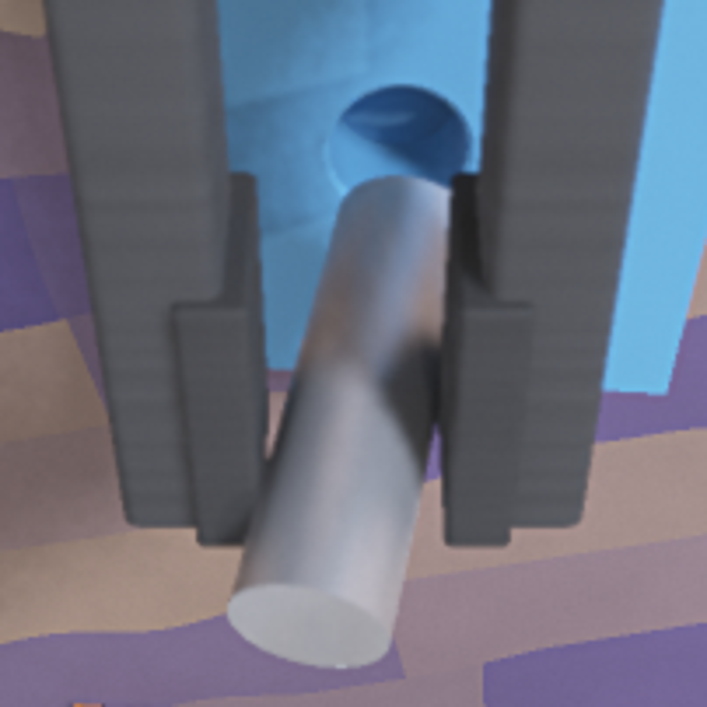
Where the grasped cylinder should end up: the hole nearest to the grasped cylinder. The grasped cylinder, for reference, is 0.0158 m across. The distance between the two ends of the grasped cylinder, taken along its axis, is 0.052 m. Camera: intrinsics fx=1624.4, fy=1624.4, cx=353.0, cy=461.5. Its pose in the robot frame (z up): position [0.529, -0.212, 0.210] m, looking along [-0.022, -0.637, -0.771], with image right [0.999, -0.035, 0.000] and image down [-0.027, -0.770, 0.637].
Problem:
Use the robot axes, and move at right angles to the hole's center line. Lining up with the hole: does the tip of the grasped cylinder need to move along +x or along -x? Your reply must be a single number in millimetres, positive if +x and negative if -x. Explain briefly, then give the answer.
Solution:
Move right ≈ -0.5 mm, along [1.00, 0.03, 0.00]
Move farther from the camera ≈ -0.6 mm, along [0.03, -1.00, 0.00]
x: -0.5 × 1.0 + -0.6 × 0.03 = -0.5 mm
So: -0.5
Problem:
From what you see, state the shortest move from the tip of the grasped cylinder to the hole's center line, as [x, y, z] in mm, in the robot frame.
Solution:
[-0.5, 0.6, 0.0]
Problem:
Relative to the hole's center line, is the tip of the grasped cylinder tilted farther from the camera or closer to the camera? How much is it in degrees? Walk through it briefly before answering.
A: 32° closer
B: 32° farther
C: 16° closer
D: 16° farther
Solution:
Tip at [406, 225]
50 mm back along its center line: [311, 612]
If it were straight, that would be at [421, 522]
The difference has a component of 109.1 px farther from the camera
At about 7.92 px/mm, that's 109.1 / 7.92 = 13.8 mm
Its tail end leans asin(13.8 / 50) = 16° that way, so its tip points closer to the camera
So: C
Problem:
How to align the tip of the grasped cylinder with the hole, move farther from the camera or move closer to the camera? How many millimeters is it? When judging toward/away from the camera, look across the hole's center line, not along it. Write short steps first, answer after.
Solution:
Tip at [406, 225], hole at [399, 152]
Gap along the axis ≈ 15.5 mm
Pushed straight in, it lands at [403, 157]
Its miss has a component of 4.8 px farther from the camera
Scale that way ≈ 7.45 px/mm
Offset = 4.8 / 7.45 = 0.6 mm
So: Closer, 0.6 mm
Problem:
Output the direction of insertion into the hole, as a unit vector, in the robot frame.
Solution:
[0.00, 0.00, -1.00]
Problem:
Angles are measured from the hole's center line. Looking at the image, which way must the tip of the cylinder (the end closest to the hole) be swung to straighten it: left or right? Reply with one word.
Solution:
left
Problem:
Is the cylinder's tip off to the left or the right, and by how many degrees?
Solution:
The right, 12°
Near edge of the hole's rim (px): [396, 89]
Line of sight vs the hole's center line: 29°
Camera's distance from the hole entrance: 19.8 cm
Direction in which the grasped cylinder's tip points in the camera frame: [0.20, -0.82, 0.54]
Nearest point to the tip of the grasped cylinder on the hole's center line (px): [402, 220]
